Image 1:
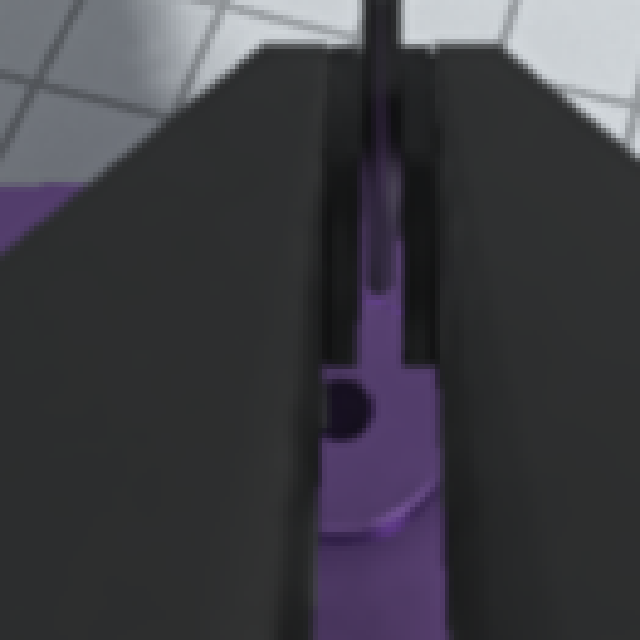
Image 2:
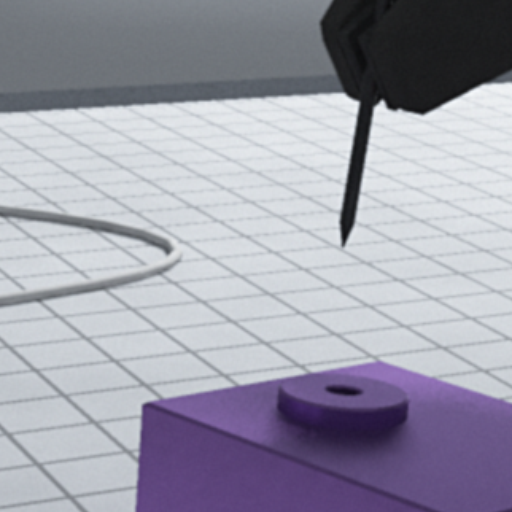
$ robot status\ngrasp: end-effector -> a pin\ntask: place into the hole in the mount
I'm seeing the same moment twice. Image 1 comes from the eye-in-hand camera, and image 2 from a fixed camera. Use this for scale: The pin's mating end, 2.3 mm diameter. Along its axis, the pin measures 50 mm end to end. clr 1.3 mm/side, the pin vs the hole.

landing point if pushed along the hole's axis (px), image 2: (330, 384)
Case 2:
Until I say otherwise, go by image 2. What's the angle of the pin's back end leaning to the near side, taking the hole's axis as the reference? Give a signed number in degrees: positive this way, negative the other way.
-5
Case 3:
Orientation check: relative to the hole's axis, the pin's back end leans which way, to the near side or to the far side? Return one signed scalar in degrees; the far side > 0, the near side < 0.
+5
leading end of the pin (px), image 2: (342, 247)
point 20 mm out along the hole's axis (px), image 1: (336, 290)
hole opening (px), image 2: (344, 390)
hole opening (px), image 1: (340, 407)
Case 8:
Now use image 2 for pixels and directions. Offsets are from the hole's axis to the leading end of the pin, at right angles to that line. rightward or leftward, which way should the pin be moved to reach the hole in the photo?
rightward
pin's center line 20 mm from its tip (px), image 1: (380, 184)
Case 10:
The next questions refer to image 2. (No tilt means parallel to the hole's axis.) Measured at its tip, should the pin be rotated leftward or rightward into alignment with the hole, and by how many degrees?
Rightward, 4°
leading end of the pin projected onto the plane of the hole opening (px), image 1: (379, 410)
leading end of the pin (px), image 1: (379, 294)
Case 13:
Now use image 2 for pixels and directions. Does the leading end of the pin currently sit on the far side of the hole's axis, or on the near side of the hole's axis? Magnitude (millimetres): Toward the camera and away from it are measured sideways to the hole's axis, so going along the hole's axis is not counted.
2.3 mm to the far side
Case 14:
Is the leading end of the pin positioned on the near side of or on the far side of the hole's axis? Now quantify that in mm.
2.3 mm to the far side
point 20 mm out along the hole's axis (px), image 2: (356, 251)
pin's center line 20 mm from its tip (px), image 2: (366, 105)
